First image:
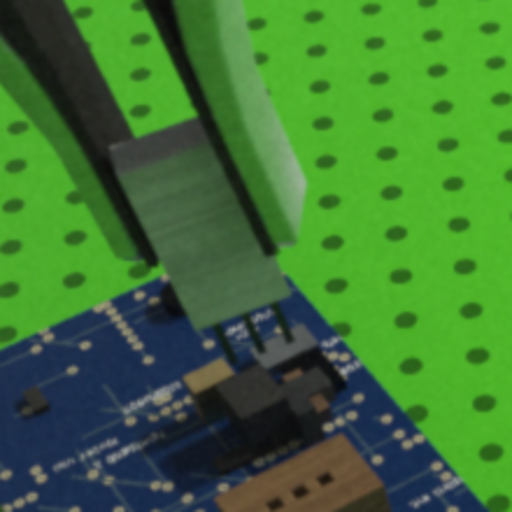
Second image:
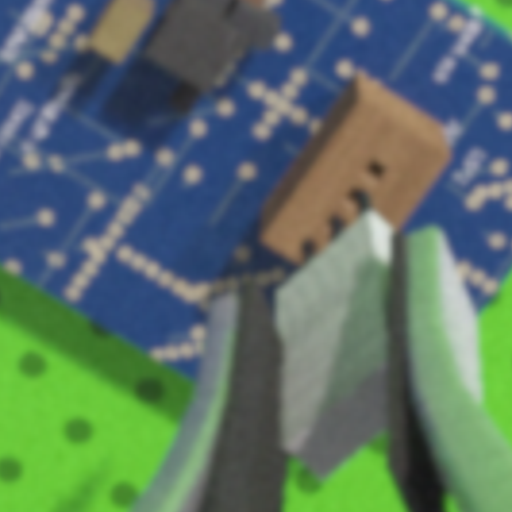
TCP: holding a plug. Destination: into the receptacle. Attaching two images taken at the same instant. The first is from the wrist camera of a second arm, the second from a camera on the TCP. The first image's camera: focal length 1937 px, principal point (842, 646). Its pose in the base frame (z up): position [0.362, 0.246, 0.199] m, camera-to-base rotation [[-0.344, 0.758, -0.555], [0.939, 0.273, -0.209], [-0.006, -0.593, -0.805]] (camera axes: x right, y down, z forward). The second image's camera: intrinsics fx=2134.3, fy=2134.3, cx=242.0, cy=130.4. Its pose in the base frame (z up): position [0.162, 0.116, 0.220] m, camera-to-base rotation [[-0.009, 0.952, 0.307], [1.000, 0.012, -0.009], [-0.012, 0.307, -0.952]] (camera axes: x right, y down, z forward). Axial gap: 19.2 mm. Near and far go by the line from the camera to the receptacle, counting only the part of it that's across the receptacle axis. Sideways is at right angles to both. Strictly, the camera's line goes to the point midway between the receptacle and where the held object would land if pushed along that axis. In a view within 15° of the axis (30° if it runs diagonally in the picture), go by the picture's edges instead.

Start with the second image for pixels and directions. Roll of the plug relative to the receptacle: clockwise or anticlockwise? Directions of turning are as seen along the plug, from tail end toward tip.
Clockwise
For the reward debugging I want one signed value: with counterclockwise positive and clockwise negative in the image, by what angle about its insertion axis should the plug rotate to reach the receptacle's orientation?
11°
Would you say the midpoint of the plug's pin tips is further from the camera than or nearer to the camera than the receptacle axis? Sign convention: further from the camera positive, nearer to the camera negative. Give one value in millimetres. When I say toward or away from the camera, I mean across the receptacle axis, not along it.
-5
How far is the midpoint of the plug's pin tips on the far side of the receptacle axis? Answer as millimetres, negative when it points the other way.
-5
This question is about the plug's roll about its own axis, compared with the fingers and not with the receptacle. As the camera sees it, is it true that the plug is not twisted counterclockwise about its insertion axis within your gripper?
No
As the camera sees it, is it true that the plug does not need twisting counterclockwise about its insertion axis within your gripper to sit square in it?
Yes
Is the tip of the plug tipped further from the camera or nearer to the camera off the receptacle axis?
Nearer
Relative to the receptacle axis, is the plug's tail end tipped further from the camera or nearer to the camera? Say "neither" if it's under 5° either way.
Further
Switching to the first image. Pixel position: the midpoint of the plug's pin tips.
(261, 350)
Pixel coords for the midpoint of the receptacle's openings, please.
(298, 491)
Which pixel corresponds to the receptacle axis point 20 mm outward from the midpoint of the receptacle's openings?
(259, 379)
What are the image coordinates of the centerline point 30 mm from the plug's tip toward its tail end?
(179, 173)
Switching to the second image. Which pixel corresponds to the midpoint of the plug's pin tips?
(335, 219)
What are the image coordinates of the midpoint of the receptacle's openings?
(355, 198)
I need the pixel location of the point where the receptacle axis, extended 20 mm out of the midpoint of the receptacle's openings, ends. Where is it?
(364, 271)
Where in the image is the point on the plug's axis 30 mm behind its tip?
(353, 390)
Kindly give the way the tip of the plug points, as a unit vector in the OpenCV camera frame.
[-0.01, -0.42, 0.91]
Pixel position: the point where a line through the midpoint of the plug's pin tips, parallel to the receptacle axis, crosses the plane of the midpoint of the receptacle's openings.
(329, 153)
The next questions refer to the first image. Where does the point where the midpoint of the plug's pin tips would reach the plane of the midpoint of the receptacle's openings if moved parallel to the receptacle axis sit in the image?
(299, 458)
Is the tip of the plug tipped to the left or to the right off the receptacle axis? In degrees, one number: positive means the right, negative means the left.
4
